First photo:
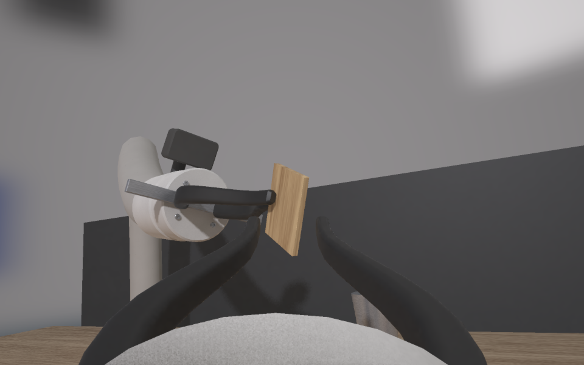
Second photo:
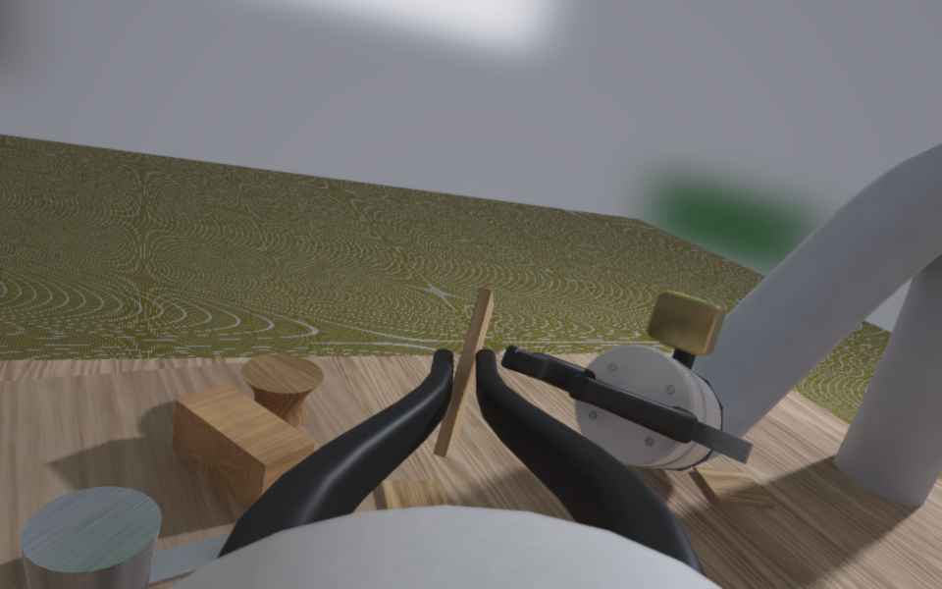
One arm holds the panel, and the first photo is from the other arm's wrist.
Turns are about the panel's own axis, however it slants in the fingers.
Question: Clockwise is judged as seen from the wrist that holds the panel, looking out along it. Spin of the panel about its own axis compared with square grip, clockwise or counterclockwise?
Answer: Clockwise
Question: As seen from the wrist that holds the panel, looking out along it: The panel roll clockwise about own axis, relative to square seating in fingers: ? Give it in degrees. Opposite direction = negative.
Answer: 16
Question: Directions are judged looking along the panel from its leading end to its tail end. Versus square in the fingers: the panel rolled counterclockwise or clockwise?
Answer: Counterclockwise
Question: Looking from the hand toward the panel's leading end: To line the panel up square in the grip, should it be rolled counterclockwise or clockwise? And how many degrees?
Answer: 16 degrees counterclockwise
